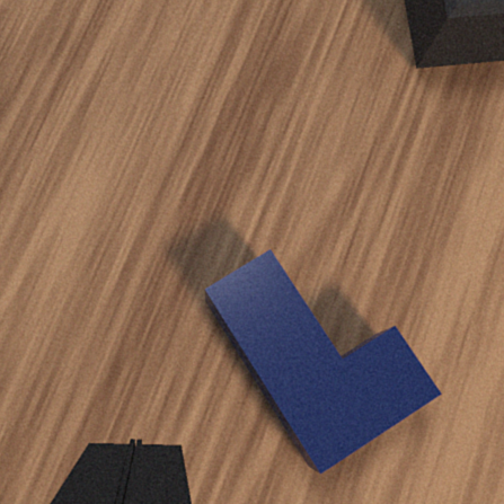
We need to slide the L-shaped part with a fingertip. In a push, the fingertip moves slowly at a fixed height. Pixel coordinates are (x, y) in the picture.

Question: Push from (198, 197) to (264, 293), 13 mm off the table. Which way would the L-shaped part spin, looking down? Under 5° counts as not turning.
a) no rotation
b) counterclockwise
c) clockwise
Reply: a

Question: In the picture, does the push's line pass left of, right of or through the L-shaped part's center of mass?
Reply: Through it

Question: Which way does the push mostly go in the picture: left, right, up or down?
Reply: down
